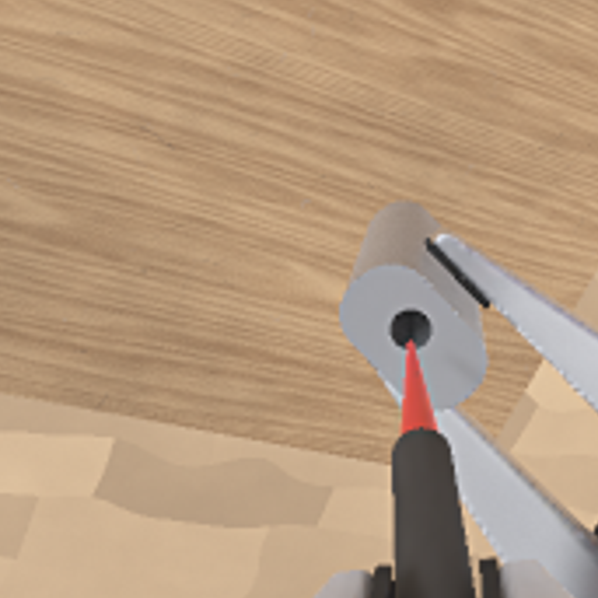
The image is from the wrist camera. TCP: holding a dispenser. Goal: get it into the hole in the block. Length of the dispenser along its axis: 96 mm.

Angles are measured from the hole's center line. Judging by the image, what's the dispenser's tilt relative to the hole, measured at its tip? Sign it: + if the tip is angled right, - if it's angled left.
-3°
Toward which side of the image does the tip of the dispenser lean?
Left
